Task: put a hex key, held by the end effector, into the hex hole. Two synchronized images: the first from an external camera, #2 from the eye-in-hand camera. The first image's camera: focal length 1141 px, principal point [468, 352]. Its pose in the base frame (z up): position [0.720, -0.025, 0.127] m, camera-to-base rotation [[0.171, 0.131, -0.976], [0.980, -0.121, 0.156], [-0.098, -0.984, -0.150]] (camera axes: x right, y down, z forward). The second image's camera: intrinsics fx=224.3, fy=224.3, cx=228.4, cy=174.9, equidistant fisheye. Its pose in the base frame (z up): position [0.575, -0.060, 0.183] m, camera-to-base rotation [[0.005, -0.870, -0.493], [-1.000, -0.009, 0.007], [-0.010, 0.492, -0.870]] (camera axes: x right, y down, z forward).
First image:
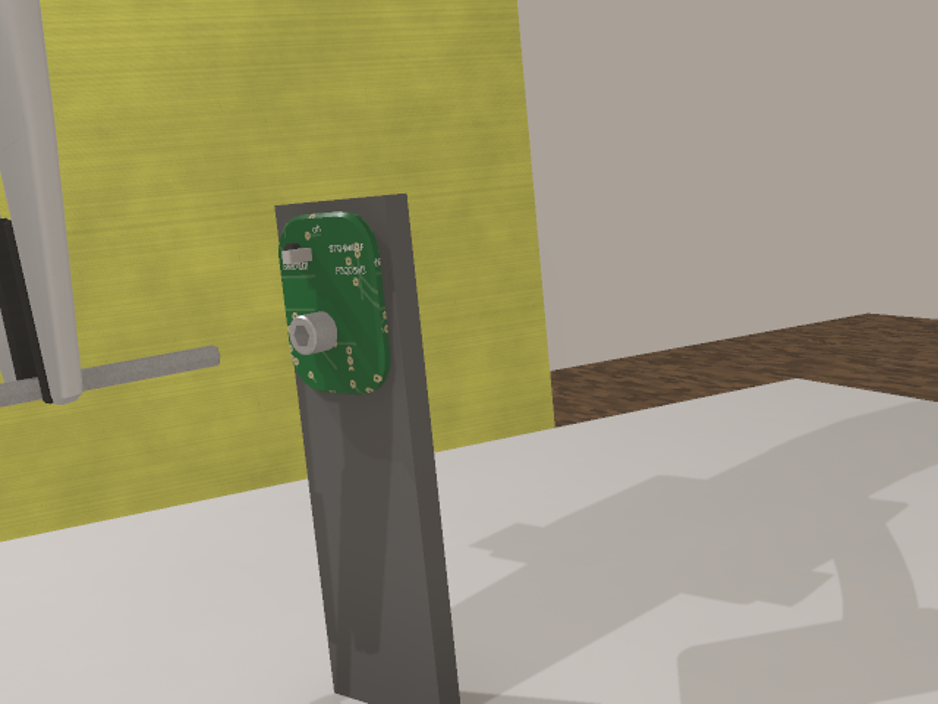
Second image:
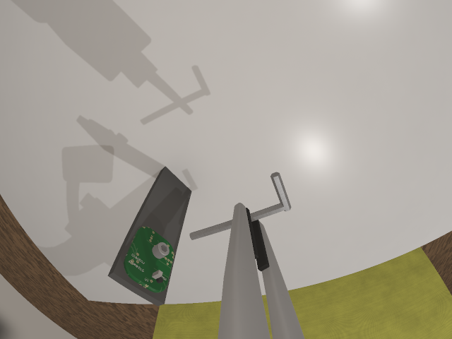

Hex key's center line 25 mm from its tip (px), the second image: [233, 223]
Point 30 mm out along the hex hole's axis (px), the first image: [185, 361]
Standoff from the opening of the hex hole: 20.2 mm
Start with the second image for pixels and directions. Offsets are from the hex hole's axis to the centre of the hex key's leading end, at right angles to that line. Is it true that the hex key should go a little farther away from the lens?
No
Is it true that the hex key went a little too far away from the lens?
Yes
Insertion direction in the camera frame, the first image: [0.64, -0.18, 0.75]
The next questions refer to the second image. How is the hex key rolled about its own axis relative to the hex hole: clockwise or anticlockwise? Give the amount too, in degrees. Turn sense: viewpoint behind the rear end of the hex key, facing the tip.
2° clockwise
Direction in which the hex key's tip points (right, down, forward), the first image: [0.83, -0.17, 0.54]
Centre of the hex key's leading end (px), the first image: [216, 355]
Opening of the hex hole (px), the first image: [301, 335]
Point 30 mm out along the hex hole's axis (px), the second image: [200, 226]
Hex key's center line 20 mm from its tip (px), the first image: [118, 373]
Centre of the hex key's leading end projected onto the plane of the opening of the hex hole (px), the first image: [292, 338]
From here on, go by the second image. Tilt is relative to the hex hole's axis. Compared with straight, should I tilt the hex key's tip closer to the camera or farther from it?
Farther from the camera.
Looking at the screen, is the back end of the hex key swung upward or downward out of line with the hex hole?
downward
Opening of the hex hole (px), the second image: [164, 248]
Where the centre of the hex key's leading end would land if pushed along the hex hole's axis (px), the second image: [168, 250]
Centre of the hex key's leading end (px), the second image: [191, 236]
